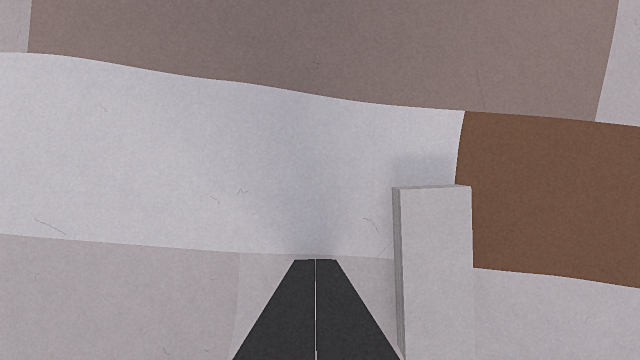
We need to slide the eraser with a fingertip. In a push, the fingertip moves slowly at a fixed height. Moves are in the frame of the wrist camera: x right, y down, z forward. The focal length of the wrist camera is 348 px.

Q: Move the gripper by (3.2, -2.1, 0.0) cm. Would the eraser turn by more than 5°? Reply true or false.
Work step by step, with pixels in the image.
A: The push goes from (315, 268) to (421, 198).
In the image, it goes mostly right.
The center of mass is at (431, 270).
The push's line passes above the center of mass.
Pushing right, above the center of mass, turns it clockwise.
Answer: true
